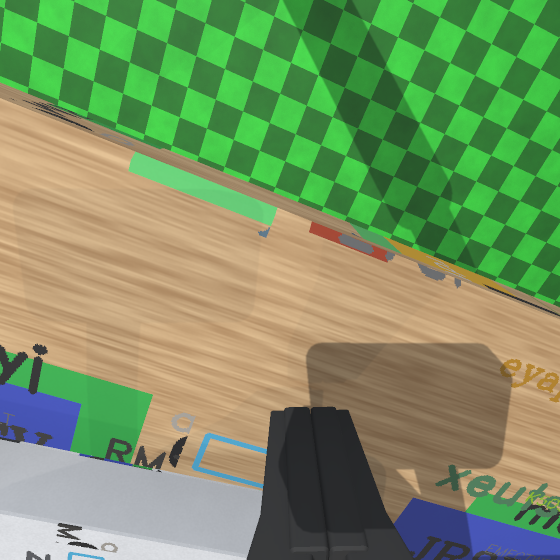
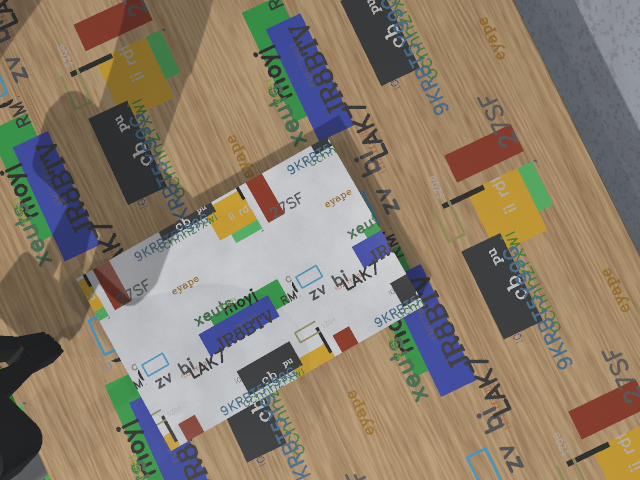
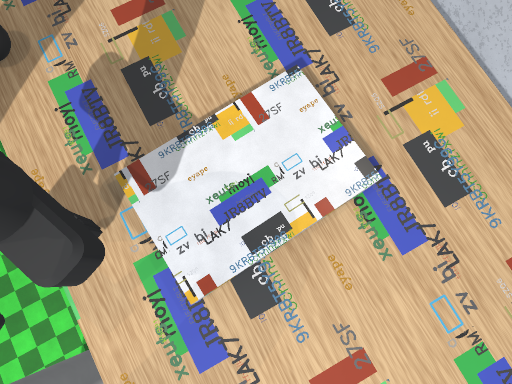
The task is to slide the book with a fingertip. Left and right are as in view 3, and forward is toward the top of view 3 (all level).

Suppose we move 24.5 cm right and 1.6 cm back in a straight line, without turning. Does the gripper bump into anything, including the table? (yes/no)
yes
